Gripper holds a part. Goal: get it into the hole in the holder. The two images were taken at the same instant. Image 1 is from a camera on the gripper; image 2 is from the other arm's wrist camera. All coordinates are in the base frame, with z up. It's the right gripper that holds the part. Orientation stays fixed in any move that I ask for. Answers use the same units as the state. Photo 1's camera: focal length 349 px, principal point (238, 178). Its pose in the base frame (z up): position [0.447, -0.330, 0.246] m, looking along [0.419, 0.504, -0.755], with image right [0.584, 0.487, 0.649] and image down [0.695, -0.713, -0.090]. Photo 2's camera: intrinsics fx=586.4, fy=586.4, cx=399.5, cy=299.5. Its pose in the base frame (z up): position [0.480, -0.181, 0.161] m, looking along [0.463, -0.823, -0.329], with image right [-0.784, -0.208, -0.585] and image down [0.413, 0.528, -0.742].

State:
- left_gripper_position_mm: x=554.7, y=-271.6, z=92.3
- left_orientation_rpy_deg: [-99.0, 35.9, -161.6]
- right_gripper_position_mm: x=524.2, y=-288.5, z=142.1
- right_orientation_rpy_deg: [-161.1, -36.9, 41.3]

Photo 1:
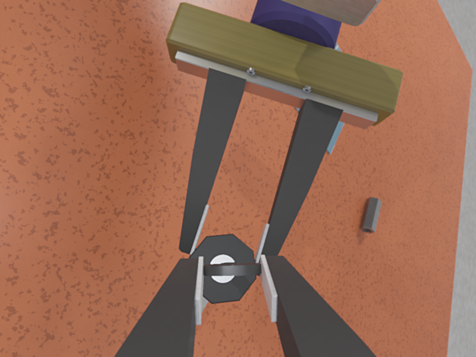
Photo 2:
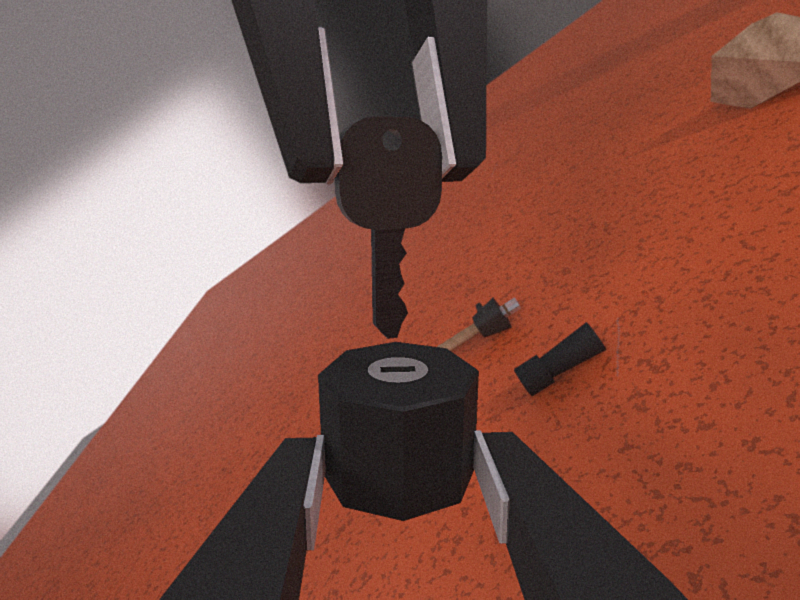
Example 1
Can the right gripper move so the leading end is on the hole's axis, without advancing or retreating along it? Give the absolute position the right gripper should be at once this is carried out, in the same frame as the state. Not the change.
x=523.8, y=-291.0, z=141.0

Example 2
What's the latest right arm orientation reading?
[-161.1, -36.9, 41.3]

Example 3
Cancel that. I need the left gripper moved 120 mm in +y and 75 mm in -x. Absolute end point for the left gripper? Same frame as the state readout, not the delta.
x=479.7, y=-151.6, z=92.3
